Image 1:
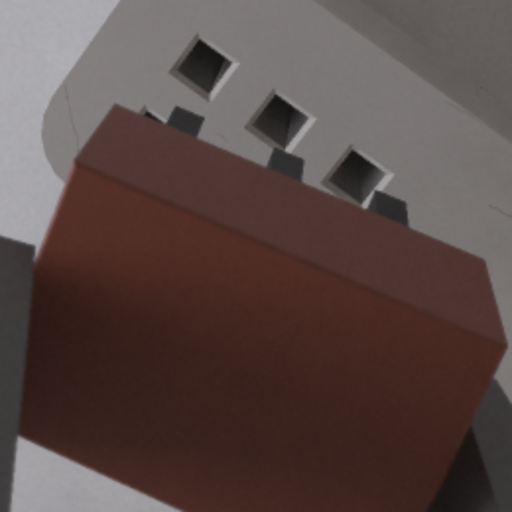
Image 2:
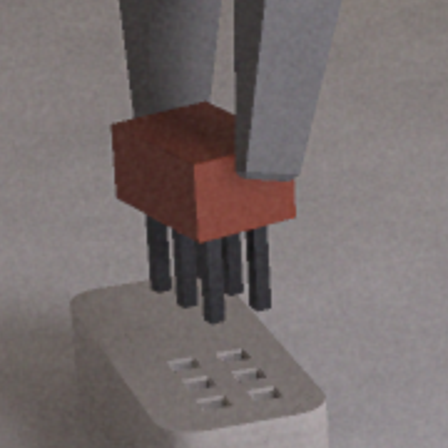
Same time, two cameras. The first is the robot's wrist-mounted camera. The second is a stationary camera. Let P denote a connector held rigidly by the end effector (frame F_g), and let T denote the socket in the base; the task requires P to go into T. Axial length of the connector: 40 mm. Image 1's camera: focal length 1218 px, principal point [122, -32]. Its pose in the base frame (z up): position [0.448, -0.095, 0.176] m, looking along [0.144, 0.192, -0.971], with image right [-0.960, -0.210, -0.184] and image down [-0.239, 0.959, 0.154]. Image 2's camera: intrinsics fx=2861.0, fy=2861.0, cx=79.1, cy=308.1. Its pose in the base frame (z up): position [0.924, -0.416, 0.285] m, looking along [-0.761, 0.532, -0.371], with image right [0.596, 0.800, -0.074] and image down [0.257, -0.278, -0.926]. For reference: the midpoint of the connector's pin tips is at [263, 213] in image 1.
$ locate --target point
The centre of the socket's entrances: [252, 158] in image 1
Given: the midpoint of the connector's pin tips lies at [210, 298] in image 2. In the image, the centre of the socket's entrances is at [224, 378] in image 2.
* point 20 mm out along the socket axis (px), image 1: [238, 212]
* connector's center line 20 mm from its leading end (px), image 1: [249, 285]
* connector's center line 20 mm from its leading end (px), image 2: [205, 215]
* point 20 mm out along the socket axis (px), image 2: [219, 297]
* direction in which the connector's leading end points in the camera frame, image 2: [0.07, 0.93, 0.37]
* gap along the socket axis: 19.2 mm
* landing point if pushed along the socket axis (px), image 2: [215, 376]
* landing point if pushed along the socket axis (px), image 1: [274, 161]
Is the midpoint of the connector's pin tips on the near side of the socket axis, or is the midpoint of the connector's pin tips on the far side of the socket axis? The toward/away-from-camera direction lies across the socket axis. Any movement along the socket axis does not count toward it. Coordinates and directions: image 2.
far side
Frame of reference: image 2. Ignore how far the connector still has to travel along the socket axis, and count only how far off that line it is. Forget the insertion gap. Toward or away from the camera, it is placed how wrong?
Too far away from the camera
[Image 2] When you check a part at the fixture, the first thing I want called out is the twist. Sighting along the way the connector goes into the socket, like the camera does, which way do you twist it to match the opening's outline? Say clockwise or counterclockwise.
clockwise
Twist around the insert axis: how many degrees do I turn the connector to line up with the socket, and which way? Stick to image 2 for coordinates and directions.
14°, clockwise
